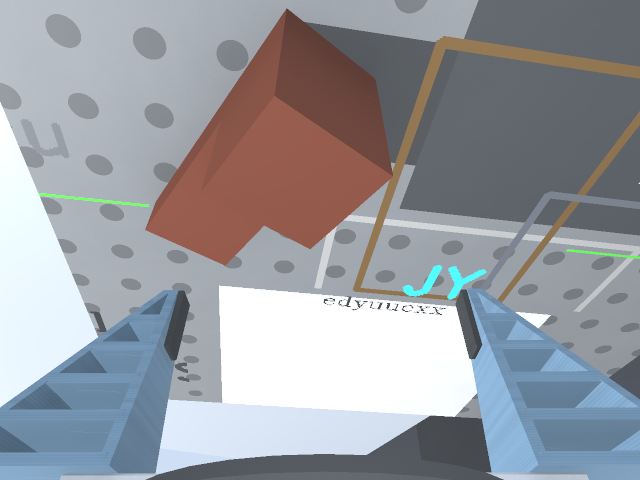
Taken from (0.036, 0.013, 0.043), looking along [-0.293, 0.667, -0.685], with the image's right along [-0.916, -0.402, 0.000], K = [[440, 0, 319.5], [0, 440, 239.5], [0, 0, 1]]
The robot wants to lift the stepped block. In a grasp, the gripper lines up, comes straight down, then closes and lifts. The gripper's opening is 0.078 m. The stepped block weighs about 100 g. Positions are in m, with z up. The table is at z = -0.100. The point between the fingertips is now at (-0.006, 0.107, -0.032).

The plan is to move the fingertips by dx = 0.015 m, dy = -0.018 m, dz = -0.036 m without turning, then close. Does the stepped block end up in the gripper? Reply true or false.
true

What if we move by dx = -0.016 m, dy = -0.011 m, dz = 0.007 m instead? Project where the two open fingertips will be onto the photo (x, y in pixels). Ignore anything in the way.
(249, 310) and (535, 309)

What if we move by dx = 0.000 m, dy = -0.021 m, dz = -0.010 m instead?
(209, 228) and (496, 226)

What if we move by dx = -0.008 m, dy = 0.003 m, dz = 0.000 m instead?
(212, 309) and (473, 308)

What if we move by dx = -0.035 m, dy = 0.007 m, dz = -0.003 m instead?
(291, 325) and (530, 324)

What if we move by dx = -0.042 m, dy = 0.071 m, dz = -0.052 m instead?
(263, 308) and (418, 307)

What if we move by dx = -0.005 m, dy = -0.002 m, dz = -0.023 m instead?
(218, 240) and (459, 239)

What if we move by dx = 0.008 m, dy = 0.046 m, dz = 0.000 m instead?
(139, 362) and (360, 361)
